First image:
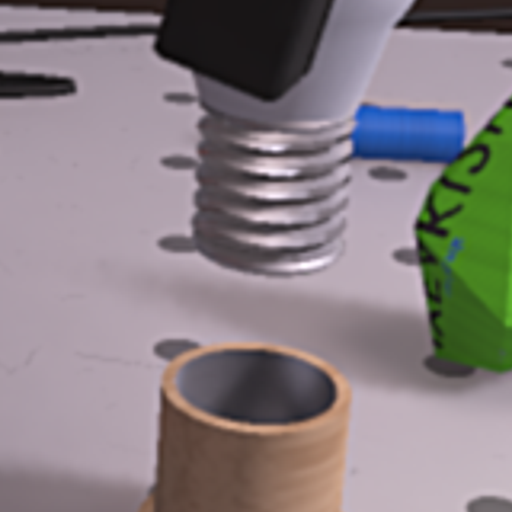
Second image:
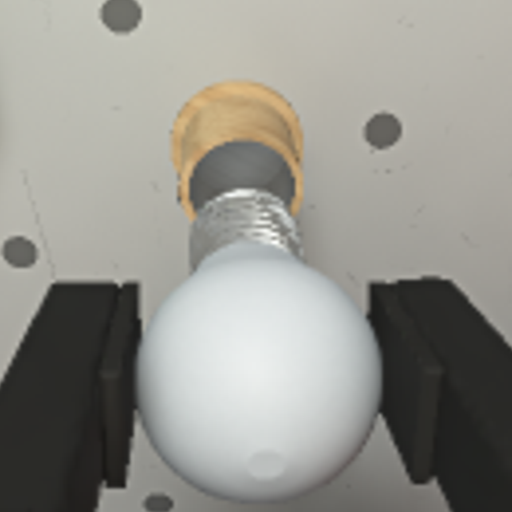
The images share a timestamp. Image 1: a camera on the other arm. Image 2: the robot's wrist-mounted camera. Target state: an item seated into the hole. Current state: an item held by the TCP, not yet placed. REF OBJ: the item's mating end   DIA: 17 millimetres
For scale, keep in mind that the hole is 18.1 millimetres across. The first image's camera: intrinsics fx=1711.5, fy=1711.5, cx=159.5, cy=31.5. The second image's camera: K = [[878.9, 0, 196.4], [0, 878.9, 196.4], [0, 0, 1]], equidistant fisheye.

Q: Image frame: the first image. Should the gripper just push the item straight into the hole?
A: Yes. It's lined up and straight, so push it straight in.
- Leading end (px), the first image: (266, 246)
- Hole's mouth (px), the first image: (256, 385)
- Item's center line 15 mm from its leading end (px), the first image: (276, 115)
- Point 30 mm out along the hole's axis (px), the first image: (276, 128)
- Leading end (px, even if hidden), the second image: (244, 236)
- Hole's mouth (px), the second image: (242, 189)
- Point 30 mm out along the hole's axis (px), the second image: (251, 282)
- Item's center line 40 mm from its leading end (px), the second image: (260, 405)
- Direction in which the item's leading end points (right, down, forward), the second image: [0.00, -0.44, 0.90]
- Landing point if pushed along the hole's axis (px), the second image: (239, 190)
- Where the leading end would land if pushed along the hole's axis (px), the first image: (255, 383)
